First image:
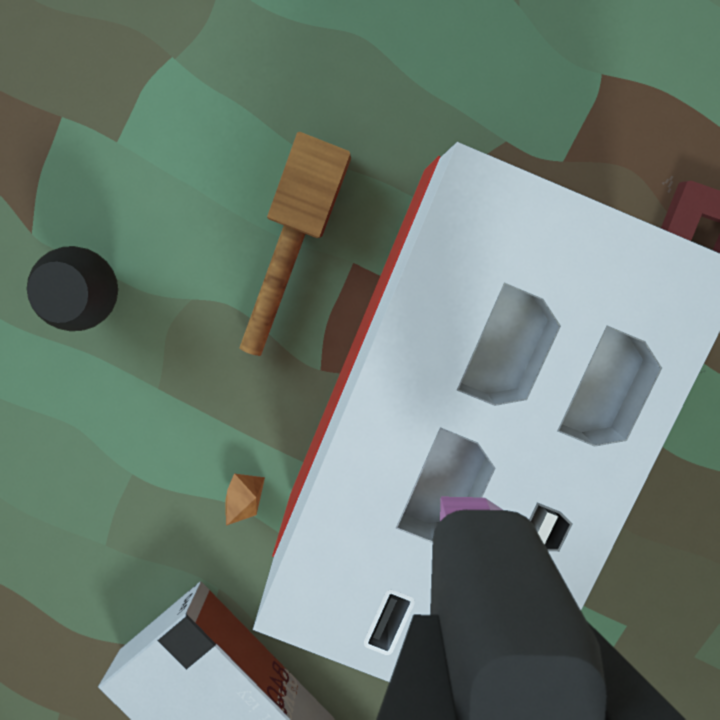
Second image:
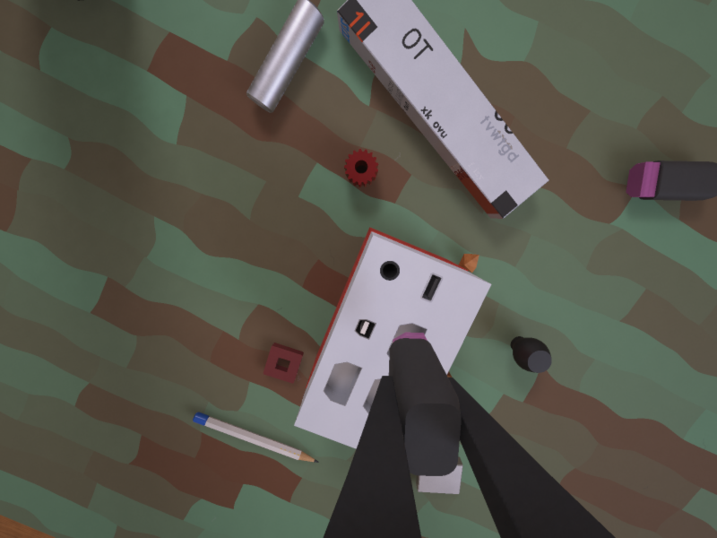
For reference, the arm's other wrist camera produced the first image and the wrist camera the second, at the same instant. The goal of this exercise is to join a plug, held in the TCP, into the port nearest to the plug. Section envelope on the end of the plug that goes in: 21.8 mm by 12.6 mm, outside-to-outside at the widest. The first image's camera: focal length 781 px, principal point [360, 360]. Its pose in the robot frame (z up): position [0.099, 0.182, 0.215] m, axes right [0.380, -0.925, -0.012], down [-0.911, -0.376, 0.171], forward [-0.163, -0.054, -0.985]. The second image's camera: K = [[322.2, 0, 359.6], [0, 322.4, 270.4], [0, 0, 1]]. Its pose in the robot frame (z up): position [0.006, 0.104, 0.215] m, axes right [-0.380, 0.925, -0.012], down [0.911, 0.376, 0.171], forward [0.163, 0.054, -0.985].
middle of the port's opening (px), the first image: [448, 490]
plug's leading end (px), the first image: [474, 557]
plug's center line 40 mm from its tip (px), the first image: [517, 692]
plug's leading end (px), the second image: [406, 356]
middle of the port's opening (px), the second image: [405, 344]
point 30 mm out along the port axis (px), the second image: [415, 374]
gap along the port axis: 22.7 mm
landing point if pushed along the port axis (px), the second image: [400, 336]
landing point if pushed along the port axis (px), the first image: [459, 509]
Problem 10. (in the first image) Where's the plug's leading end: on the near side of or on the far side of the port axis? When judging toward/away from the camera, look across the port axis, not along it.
far side
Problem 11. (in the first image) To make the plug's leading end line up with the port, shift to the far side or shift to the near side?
near side
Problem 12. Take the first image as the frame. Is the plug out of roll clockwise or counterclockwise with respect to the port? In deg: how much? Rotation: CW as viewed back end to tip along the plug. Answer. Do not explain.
counterclockwise, 21°
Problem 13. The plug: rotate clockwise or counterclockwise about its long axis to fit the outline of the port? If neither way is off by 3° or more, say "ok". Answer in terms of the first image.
clockwise
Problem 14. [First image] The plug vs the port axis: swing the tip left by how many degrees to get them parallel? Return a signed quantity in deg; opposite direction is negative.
0
